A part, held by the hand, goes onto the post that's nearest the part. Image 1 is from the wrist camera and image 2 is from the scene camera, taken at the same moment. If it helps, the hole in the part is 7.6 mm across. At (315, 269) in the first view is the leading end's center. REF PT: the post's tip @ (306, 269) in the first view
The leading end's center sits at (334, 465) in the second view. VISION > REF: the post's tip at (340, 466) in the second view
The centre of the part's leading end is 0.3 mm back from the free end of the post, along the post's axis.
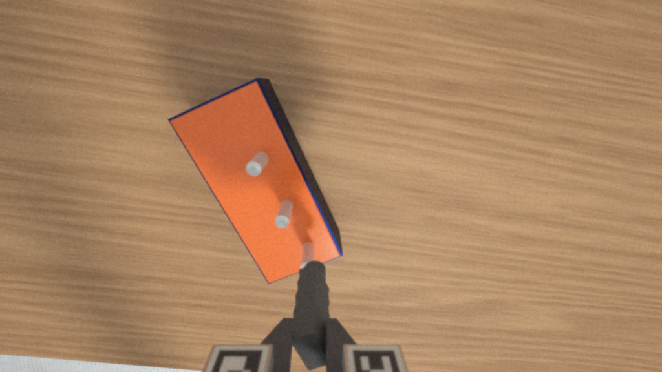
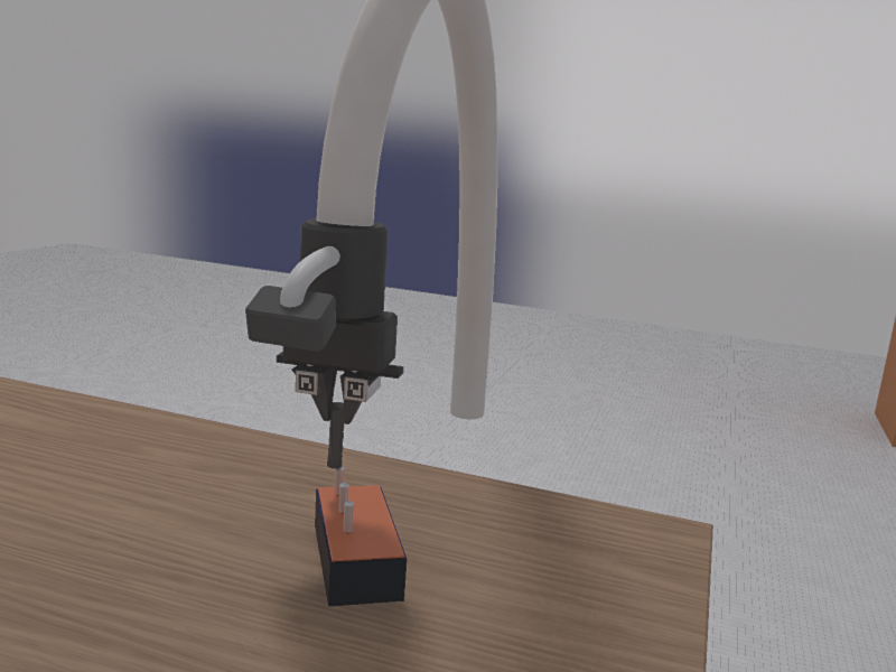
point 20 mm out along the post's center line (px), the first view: (304, 296)
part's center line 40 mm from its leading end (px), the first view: (311, 331)
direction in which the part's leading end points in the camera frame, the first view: [-0.02, -0.34, 0.94]
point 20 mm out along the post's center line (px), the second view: (341, 442)
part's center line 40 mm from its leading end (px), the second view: (337, 417)
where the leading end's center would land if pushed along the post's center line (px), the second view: (334, 466)
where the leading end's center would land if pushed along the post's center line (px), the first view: (315, 268)
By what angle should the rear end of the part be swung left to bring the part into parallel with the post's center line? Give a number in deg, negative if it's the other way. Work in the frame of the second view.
1.0
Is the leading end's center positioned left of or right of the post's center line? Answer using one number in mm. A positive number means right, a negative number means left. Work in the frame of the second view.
-4.3
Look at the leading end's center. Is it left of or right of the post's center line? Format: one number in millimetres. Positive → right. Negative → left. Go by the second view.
-4.3
